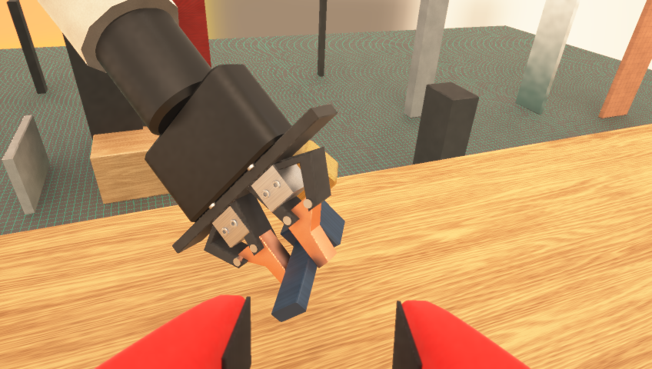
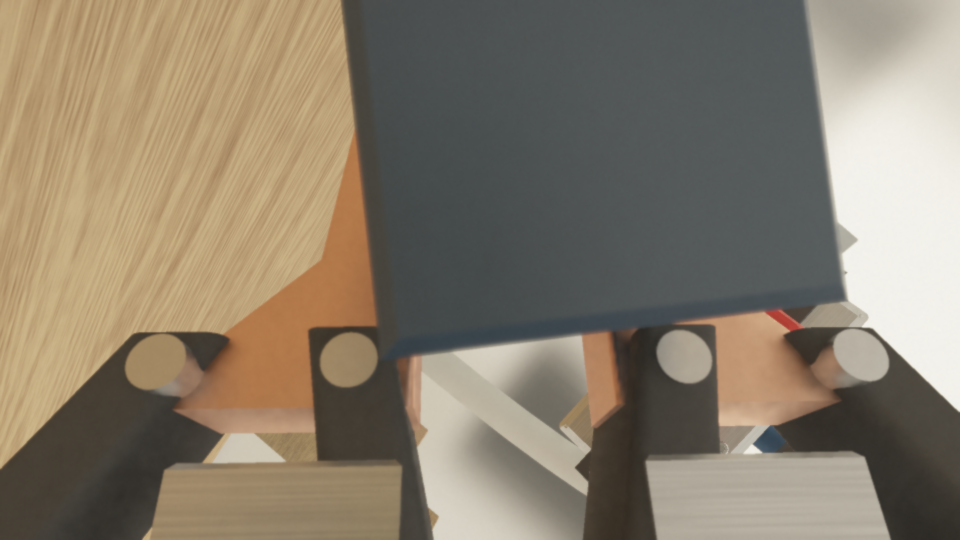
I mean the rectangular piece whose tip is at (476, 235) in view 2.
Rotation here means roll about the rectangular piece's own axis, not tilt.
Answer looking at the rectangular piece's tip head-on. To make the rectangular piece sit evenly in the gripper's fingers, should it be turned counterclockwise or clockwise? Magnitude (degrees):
counterclockwise, 6.5°
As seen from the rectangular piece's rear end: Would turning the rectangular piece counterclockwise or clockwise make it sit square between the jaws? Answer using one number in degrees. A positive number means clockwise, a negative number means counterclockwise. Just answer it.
6.5
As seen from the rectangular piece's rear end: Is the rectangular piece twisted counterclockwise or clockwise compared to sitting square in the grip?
counterclockwise
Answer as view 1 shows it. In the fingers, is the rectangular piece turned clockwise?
yes
